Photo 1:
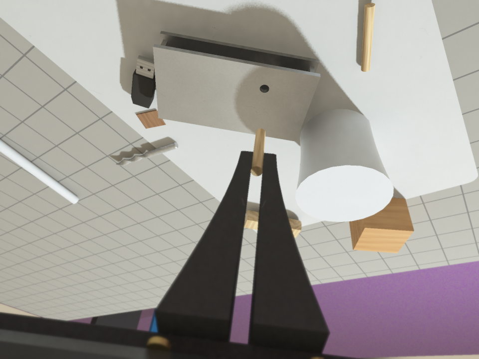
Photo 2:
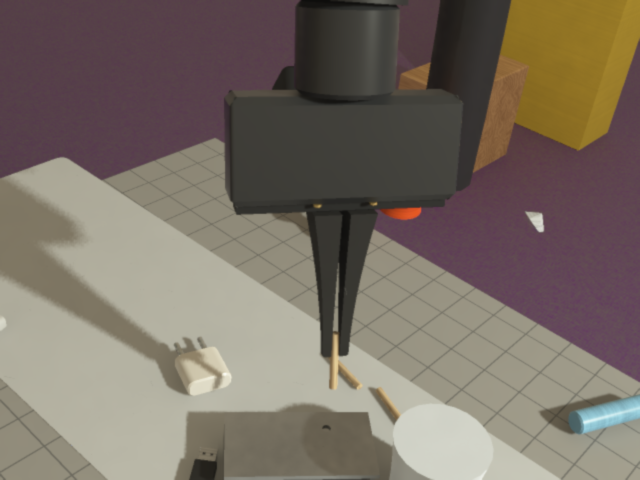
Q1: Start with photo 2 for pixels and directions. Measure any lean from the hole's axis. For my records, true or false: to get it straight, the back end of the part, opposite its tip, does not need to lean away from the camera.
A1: True

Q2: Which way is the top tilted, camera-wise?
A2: Away from the camera.

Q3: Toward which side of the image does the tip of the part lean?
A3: Right

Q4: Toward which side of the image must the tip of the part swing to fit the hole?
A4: Left
